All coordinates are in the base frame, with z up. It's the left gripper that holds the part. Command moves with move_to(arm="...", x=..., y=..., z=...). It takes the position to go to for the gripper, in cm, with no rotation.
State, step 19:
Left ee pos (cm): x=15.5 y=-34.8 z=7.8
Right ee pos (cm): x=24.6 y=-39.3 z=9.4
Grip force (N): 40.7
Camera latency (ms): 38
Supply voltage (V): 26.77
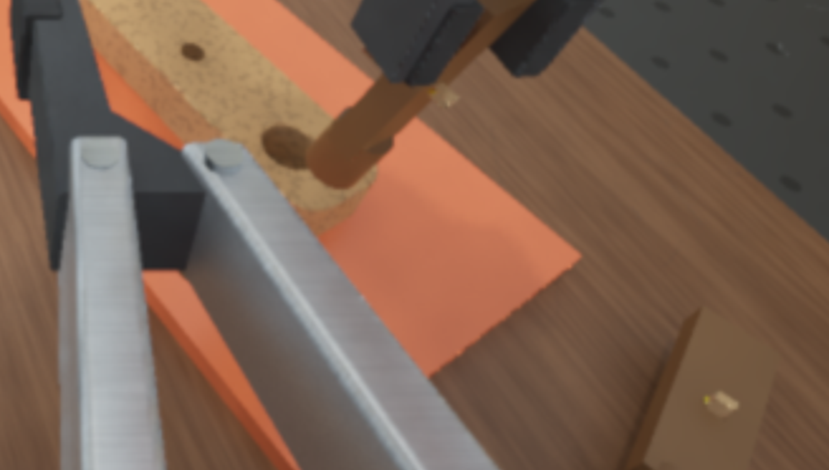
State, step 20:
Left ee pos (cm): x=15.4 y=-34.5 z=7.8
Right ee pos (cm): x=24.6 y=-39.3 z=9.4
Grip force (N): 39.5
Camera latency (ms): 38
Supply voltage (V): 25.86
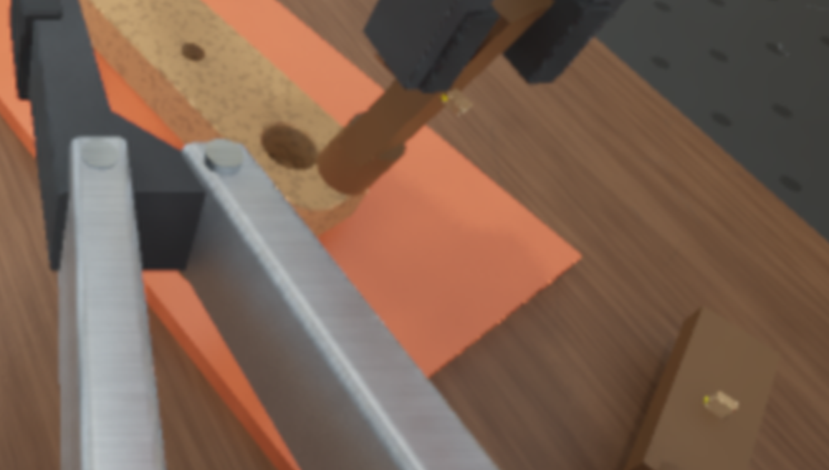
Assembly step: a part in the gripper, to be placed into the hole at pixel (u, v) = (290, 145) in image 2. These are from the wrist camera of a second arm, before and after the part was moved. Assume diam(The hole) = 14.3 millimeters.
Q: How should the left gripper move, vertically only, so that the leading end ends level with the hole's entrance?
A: move_to(arm="left", x=15.4, y=-34.5, z=6.5)
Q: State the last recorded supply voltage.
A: 25.86 V
